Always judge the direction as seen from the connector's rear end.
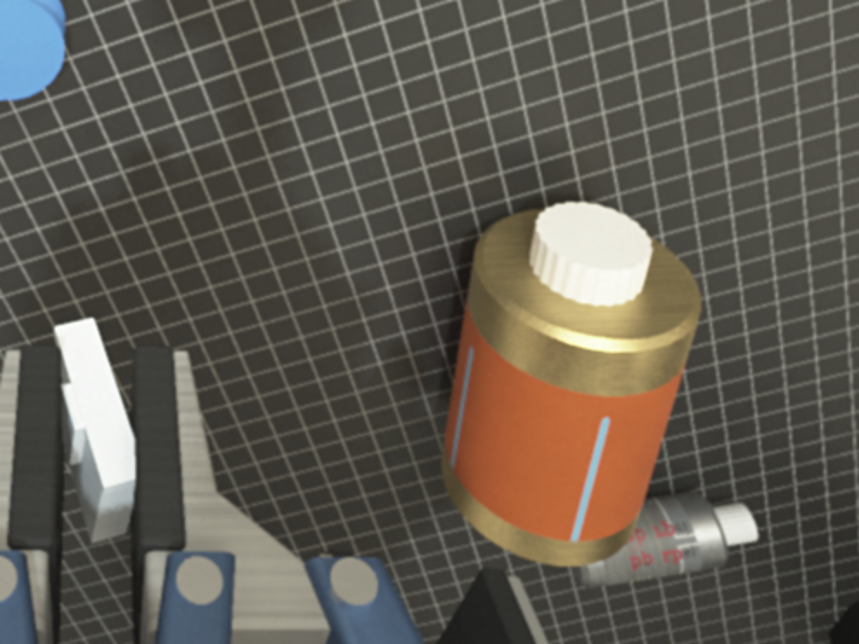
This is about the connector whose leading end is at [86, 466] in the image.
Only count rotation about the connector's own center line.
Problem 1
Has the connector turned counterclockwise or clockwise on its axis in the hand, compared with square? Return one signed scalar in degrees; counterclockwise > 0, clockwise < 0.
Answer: 17

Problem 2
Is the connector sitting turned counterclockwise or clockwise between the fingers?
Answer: Counterclockwise
